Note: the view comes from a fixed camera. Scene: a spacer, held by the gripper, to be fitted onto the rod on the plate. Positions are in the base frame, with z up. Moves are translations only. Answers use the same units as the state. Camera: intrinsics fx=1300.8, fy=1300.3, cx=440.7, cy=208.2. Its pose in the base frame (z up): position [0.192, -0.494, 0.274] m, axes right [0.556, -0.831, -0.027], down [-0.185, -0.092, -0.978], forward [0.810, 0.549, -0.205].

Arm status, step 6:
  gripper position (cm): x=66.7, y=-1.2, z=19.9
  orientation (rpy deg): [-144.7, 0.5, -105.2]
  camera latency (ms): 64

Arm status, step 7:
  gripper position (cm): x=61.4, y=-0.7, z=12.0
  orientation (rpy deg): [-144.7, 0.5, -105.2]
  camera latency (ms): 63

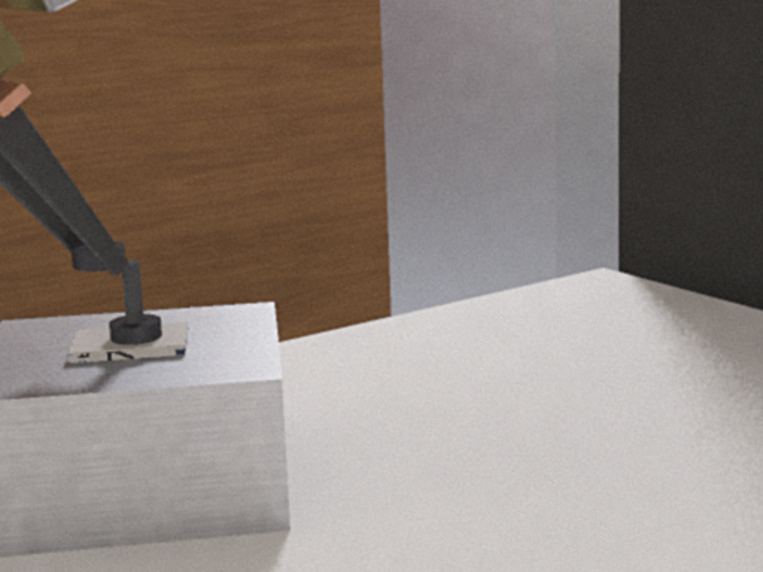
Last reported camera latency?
63 ms

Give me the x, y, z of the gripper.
x=61.4, y=-0.7, z=12.0

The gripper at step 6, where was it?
x=66.7, y=-1.2, z=19.9
